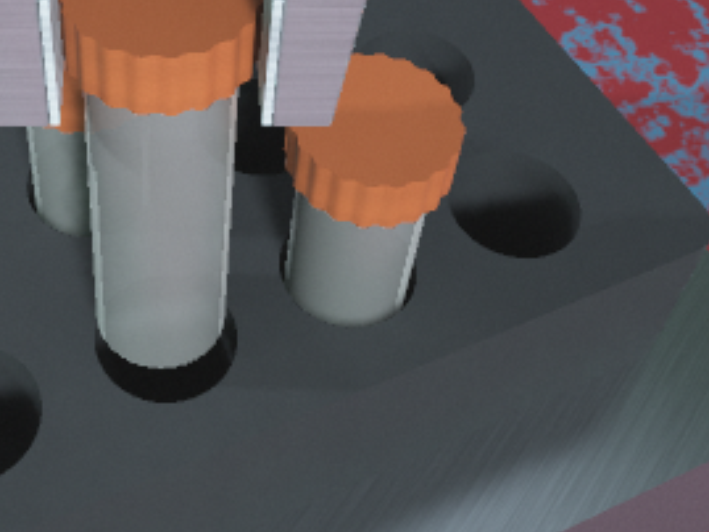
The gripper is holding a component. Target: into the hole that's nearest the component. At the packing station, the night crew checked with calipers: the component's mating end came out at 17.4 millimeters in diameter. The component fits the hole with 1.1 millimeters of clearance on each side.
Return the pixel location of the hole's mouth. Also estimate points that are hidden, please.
(165, 336)

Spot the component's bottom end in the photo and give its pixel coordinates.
(160, 315)

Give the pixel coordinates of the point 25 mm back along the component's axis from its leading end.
(160, 198)

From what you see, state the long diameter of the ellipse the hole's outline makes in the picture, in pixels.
143

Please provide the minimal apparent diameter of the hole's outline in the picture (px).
127

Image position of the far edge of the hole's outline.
(166, 275)

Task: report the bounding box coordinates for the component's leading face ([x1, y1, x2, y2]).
[103, 268, 218, 366]

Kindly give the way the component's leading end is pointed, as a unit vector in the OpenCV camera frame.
[0.00, 0.74, 0.67]

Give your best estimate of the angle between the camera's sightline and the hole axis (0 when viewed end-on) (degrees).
30

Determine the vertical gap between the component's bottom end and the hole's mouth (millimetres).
2.6

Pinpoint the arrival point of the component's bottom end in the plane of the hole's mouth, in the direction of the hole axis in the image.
(160, 326)

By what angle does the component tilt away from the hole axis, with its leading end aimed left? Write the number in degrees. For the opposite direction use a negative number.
0

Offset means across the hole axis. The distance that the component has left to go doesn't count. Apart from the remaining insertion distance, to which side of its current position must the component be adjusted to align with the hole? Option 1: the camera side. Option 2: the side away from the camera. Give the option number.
1

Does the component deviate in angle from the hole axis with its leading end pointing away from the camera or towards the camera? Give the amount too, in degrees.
3 degrees towards

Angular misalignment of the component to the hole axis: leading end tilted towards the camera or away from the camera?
towards
